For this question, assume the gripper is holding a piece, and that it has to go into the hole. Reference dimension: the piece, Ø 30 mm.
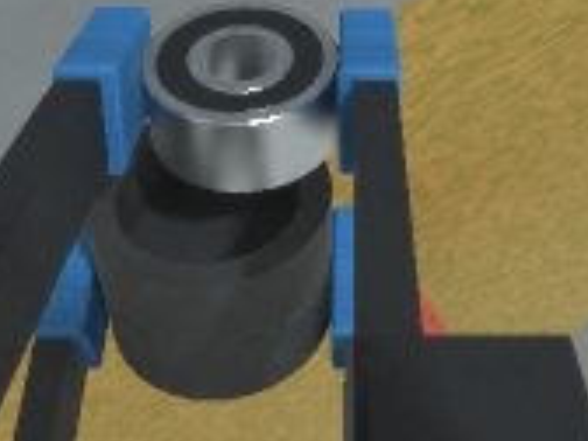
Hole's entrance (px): (209, 188)
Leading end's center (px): (246, 124)
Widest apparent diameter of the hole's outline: 188 px
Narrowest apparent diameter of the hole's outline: 133 px
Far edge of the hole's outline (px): (204, 126)
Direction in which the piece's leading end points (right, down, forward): [-0.02, 0.77, 0.64]
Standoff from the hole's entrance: 11.7 mm
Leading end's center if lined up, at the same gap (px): (203, 137)
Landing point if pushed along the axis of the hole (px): (250, 175)
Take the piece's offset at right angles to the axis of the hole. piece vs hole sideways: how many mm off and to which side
7.0 mm, right
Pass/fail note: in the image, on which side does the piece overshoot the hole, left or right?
Right
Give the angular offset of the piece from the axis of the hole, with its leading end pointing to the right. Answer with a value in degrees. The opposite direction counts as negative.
0
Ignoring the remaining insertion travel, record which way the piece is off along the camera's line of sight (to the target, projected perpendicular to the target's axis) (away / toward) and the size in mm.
Away, 2.0 mm
